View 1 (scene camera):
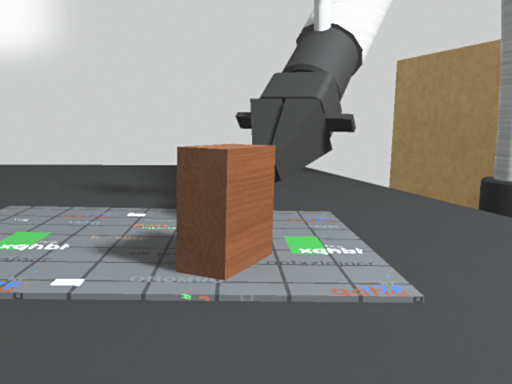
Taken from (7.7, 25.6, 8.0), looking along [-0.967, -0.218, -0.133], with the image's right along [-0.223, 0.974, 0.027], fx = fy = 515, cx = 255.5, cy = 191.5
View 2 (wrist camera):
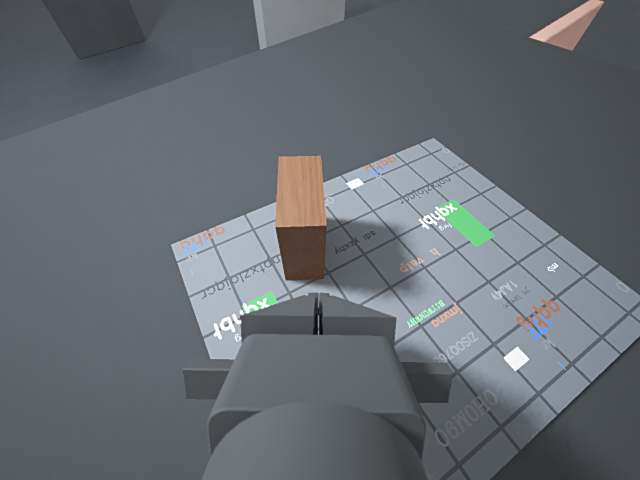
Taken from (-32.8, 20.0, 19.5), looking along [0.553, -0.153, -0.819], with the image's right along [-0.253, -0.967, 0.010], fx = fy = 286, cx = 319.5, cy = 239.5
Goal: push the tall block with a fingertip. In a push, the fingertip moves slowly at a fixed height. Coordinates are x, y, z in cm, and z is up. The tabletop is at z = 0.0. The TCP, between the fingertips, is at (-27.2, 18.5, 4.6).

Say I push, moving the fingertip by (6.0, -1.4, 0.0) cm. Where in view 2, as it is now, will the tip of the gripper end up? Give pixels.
(316, 220)

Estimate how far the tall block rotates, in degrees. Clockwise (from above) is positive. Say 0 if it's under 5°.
-8

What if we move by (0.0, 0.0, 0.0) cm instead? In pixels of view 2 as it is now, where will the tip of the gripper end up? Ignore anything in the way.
(318, 308)

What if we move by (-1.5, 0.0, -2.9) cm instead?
(324, 350)
